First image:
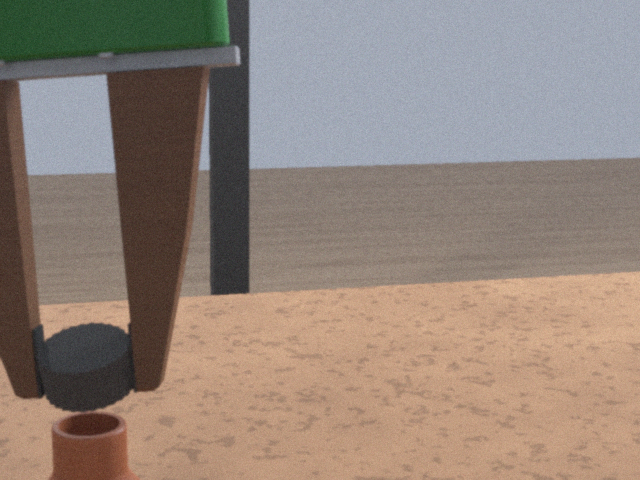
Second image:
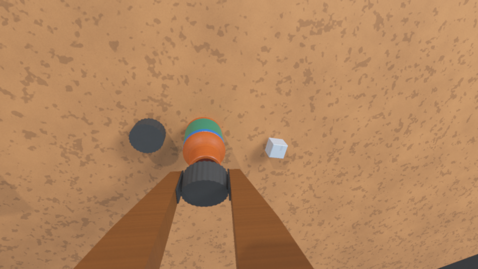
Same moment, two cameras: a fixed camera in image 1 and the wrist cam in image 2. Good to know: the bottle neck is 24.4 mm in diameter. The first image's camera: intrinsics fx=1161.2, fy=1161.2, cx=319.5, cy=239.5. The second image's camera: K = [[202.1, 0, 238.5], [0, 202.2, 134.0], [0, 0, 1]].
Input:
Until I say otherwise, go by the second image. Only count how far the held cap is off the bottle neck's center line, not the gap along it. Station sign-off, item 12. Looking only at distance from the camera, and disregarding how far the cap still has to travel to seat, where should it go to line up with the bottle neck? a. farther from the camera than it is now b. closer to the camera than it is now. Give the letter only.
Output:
a
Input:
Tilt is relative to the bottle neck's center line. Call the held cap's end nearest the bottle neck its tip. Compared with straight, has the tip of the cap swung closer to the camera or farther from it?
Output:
closer
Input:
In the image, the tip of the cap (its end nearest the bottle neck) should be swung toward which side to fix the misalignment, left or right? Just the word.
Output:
left
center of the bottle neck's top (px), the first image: [89, 424]
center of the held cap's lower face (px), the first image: [91, 385]
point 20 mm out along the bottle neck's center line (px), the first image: [87, 366]
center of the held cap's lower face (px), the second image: [205, 175]
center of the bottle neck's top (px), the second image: [205, 169]
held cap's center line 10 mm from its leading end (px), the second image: [205, 187]
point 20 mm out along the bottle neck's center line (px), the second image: [206, 187]
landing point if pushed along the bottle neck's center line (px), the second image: [205, 165]
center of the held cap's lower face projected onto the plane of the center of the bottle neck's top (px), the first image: [92, 420]
